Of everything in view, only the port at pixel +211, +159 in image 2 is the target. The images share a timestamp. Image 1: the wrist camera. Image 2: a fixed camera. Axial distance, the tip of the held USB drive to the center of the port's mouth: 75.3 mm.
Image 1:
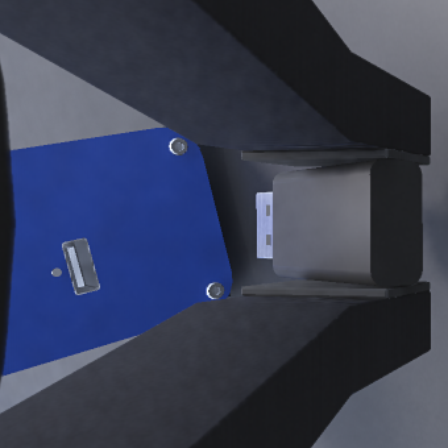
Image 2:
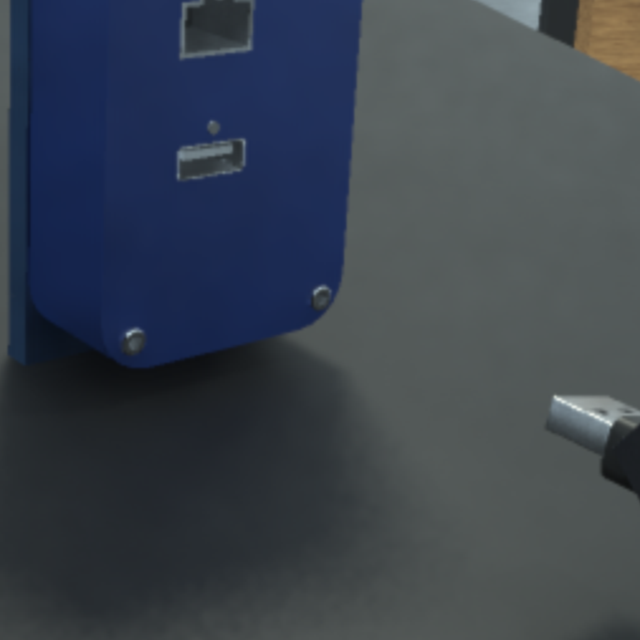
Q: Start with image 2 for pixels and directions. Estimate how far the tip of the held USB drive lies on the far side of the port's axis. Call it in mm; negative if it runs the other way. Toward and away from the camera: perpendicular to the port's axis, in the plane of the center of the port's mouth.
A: 13
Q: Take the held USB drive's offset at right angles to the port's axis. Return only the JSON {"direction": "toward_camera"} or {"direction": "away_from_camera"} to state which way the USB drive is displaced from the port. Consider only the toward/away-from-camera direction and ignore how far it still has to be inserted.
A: {"direction": "away_from_camera"}
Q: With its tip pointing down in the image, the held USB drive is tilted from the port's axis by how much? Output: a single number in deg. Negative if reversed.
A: 1
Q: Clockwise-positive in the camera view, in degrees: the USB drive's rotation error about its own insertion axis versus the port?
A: 14°
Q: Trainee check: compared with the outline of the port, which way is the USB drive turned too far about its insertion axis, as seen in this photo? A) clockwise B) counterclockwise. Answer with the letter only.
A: A
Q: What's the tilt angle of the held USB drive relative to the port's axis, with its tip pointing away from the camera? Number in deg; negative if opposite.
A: 0
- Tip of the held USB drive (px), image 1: x=268, y=225
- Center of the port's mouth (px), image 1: x=81, y=266
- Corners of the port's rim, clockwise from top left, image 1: x=62, y=243, x=85, y=238, x=99, y=288, x=76, y=294
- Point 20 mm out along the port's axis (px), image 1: x=103, y=269
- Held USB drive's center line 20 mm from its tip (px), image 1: x=315, y=224
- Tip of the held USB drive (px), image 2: x=576, y=412
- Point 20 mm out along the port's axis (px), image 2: x=290, y=193
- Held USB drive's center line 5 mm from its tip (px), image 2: x=605, y=425
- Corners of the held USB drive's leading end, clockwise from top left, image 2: x=552, y=396, x=609, y=396, x=600, y=427, x=543, y=428
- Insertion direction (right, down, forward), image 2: [-0.64, -0.30, 0.71]
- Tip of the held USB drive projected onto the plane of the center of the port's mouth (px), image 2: x=236, y=247
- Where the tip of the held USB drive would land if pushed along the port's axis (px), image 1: x=145, y=226
